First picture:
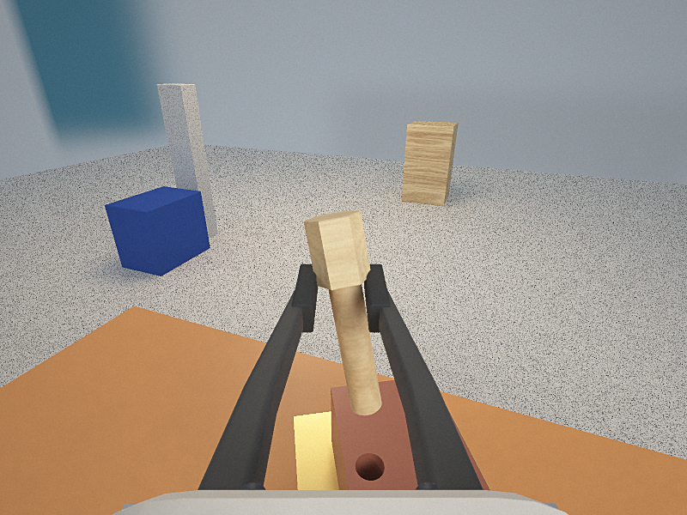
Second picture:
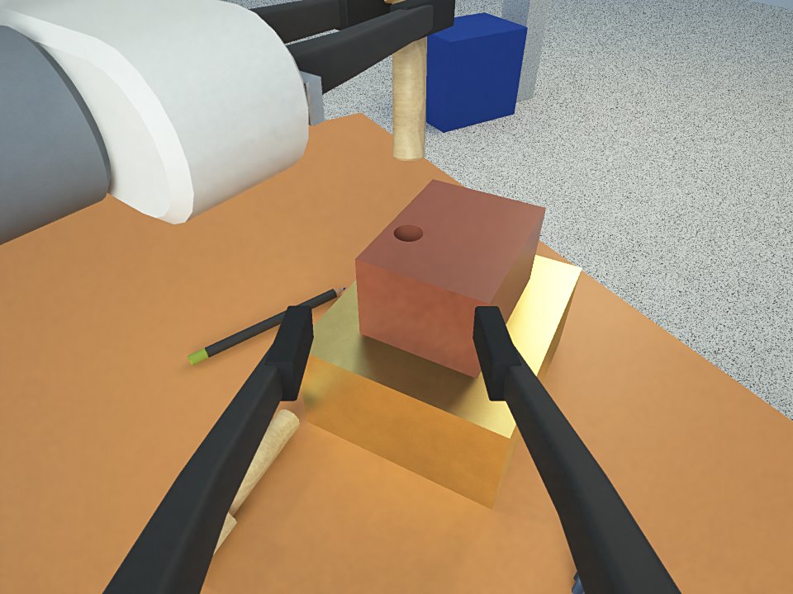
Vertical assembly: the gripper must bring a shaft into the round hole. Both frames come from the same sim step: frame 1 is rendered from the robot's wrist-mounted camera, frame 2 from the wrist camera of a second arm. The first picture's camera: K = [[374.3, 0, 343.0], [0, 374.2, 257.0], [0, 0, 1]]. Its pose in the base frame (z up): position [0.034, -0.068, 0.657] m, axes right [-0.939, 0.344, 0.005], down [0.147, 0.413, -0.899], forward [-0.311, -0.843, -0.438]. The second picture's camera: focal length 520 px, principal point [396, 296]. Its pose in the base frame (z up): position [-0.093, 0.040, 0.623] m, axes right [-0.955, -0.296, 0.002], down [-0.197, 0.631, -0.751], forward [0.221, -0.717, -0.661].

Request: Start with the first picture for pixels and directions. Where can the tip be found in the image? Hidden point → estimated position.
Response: [366, 407]
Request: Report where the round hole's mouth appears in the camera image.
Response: [369, 466]
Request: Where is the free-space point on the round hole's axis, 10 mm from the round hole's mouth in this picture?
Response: [370, 454]
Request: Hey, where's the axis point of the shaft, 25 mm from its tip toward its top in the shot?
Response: [358, 364]
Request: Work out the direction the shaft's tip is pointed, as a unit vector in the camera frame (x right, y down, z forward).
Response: [0.17, 0.96, 0.22]
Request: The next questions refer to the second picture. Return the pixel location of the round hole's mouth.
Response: [408, 233]
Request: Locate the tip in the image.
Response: [408, 158]
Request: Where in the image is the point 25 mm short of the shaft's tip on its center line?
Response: [409, 106]
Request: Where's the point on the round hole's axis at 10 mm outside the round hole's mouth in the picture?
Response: [408, 217]
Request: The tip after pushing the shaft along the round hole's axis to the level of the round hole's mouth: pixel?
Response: [407, 228]
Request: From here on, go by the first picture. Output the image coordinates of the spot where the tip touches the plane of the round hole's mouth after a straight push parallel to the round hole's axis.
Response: [364, 461]
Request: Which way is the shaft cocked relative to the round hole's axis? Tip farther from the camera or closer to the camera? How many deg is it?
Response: 12 degrees closer
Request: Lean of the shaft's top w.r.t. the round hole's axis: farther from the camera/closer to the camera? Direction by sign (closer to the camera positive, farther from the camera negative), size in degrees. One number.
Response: -12
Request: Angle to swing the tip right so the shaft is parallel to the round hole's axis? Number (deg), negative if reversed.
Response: -11
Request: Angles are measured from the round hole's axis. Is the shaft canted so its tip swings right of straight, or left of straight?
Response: Right
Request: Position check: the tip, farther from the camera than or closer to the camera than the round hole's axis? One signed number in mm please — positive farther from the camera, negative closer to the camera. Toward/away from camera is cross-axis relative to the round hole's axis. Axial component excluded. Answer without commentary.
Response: 2.8
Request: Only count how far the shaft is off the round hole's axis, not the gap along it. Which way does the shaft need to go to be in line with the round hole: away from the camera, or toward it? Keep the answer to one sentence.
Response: It needs to go toward the camera.
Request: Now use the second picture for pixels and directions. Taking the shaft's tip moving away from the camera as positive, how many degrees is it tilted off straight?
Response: -16°
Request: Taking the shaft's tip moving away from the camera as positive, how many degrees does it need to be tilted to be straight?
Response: 16°
